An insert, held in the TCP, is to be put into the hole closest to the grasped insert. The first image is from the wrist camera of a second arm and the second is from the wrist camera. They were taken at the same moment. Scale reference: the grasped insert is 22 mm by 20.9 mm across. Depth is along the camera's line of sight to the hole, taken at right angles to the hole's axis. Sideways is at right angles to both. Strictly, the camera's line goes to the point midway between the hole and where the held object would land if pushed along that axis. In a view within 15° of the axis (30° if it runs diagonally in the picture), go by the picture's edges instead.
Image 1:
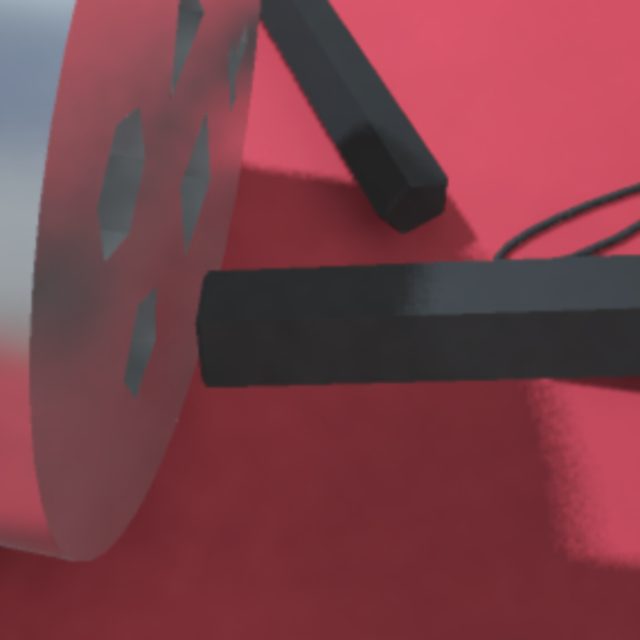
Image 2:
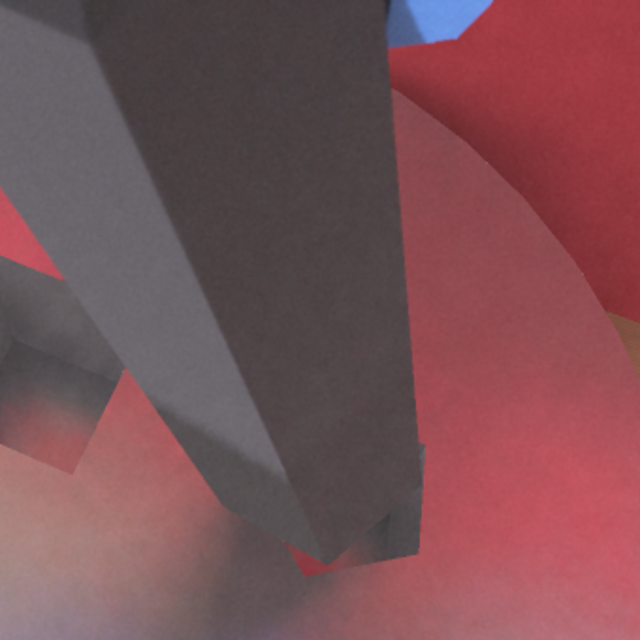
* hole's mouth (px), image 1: (142, 342)
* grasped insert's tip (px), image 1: (205, 330)
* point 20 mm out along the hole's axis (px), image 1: (240, 359)
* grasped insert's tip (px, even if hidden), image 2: (318, 467)
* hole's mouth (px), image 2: (342, 491)
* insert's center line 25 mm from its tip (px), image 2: (295, 403)
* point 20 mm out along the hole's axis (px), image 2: (364, 437)
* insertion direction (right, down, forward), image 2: [0.08, 0.28, 0.96]
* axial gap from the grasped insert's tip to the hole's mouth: 12.1 mm
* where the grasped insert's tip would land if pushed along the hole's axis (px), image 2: (309, 498)
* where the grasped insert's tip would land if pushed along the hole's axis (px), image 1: (146, 320)
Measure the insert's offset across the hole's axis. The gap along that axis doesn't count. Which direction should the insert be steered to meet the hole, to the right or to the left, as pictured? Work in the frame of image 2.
It should be steered to the right.
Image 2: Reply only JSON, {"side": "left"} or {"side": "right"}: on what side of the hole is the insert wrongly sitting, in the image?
{"side": "left"}
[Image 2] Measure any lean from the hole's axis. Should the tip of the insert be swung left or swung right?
It should be swung left.
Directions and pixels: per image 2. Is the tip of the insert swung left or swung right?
It's swung right.
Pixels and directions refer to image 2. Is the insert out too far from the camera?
No
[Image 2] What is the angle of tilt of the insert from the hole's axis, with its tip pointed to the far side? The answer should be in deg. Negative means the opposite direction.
7
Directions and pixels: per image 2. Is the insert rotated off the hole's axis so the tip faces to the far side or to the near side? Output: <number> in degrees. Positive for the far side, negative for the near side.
7
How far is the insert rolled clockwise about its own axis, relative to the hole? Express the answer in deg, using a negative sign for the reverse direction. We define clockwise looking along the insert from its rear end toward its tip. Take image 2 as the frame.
-28
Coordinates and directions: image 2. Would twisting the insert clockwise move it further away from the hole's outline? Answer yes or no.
No
